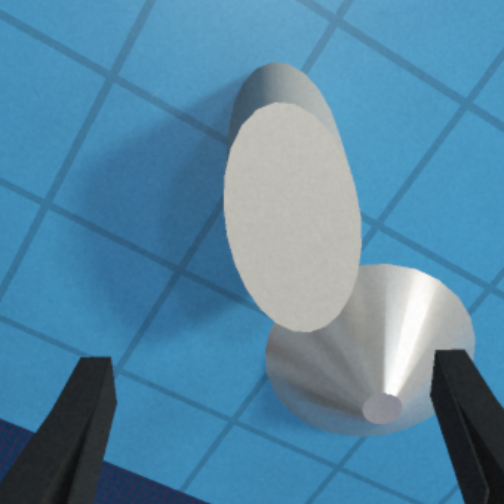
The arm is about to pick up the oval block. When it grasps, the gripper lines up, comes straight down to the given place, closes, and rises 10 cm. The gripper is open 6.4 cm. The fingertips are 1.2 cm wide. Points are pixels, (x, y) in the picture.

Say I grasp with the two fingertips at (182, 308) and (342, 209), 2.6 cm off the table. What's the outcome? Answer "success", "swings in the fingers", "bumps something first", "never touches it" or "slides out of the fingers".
bumps something first
